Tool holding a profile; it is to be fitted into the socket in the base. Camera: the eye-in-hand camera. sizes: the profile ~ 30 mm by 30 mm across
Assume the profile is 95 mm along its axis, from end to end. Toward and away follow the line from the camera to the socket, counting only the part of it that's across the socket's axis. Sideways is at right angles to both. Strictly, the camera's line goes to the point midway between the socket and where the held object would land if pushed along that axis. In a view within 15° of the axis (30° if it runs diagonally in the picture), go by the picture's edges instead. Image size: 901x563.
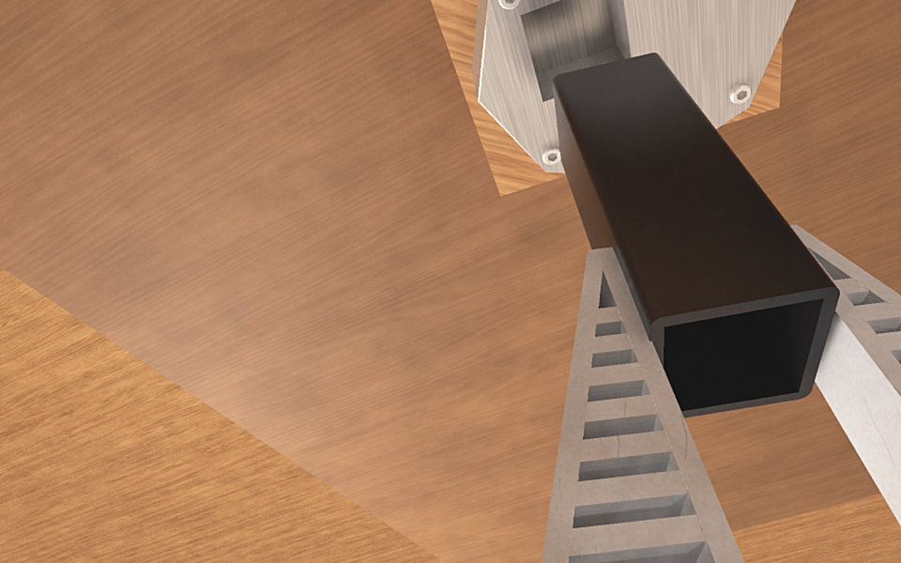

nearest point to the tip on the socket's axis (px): (602, 87)
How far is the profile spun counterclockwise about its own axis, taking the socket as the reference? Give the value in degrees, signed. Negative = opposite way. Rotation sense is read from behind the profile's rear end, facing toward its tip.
-6.6
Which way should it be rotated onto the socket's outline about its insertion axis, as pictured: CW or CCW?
CCW
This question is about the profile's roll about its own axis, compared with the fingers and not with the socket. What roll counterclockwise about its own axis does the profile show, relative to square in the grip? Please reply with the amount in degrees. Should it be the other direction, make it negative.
+6.7
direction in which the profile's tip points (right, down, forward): [-0.04, -0.67, 0.74]
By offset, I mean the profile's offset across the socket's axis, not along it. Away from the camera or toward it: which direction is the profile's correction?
Toward the camera.
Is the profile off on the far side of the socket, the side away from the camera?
Yes
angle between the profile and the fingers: 2.6 deg
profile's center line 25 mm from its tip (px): (630, 156)
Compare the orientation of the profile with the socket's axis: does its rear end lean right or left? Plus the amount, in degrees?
0.1 deg left
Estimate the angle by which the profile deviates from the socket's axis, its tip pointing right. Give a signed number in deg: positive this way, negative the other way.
+0.1
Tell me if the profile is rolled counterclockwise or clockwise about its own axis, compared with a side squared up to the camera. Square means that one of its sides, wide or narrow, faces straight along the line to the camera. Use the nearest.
clockwise
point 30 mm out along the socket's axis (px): (602, 88)
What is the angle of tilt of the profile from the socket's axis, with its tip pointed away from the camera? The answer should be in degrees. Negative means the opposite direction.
+2.6
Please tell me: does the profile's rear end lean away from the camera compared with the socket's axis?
no
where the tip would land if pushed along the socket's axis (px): (584, 67)
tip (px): (607, 112)
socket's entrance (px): (579, 44)
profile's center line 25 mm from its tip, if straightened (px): (632, 159)
